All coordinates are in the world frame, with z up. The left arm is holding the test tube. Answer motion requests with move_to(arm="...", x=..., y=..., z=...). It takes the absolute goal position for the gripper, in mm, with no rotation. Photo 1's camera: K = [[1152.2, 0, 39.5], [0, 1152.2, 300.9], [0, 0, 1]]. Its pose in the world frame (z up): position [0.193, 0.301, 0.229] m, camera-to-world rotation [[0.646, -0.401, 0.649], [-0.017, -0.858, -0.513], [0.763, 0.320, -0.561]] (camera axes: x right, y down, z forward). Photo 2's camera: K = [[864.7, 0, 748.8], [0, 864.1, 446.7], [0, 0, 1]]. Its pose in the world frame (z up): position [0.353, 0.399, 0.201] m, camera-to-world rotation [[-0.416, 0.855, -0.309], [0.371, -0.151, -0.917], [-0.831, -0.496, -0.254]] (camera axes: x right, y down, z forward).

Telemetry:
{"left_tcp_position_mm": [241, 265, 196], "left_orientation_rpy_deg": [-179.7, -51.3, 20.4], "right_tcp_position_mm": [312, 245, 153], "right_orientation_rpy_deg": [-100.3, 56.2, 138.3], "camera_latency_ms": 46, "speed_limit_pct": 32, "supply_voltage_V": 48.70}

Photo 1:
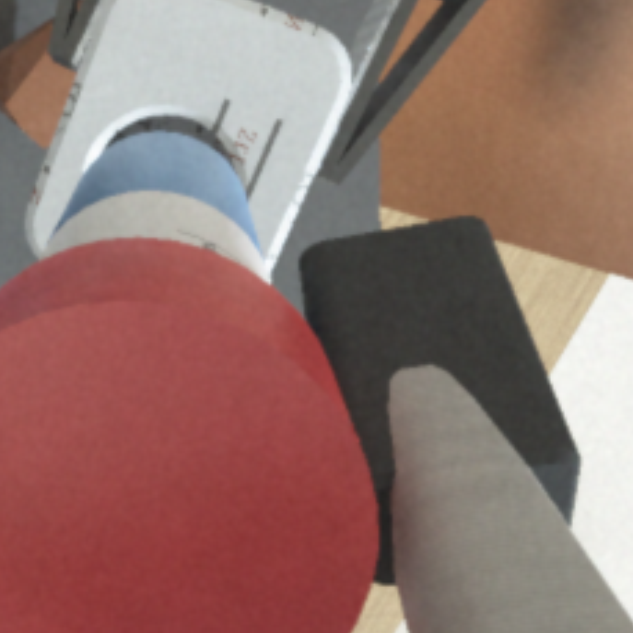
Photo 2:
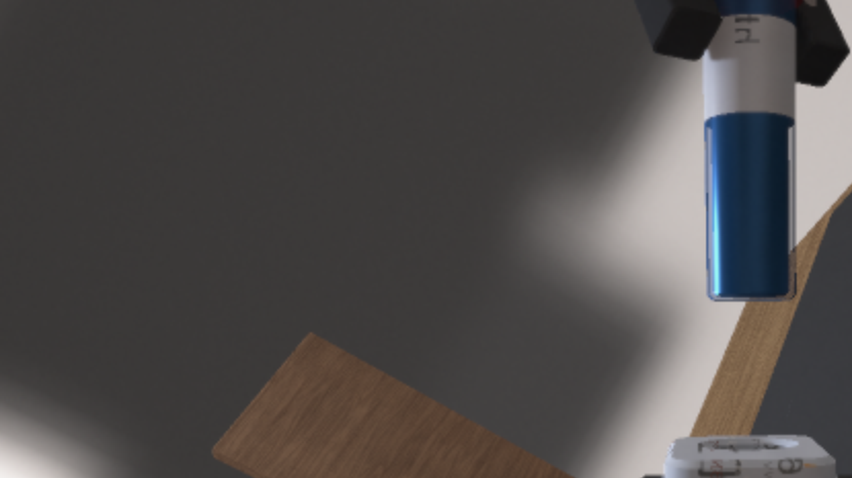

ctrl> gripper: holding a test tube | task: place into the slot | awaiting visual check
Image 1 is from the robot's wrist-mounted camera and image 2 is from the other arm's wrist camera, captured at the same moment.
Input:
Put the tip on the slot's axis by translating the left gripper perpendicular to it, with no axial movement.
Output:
move_to(arm="left", x=241, y=263, z=196)
